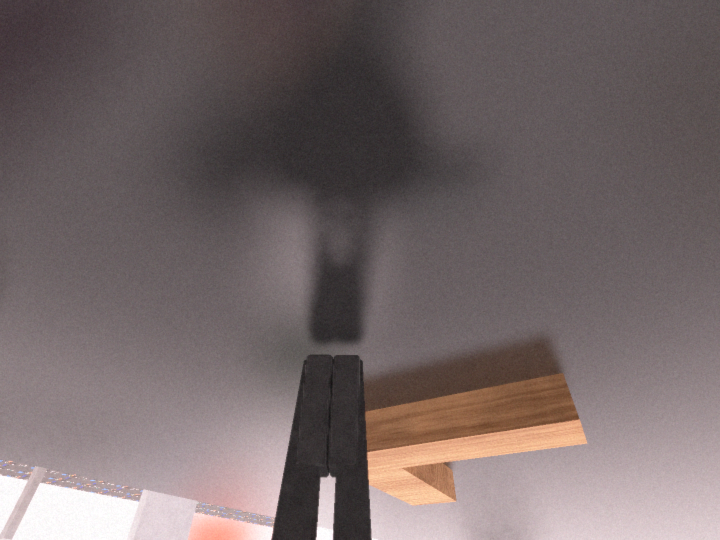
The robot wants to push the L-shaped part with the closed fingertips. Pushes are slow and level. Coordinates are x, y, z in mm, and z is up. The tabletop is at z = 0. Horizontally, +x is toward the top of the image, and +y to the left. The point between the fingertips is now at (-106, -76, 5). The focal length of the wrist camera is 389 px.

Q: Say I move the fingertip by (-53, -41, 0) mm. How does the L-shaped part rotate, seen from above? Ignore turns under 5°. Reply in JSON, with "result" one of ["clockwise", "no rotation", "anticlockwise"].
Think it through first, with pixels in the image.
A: The push goes from (334, 363) to (440, 426).
In the image, it goes mostly right.
The center of mass is at (423, 451). Projected to the push's height, it's at (423, 444).
The push's line passes above the center of mass.
Pushing right, above the center of mass, turns it clockwise.
Answer: {"result": "clockwise"}

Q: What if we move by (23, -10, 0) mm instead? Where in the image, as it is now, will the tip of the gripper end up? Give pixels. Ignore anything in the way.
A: (366, 322)

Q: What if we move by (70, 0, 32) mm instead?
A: (290, 325)
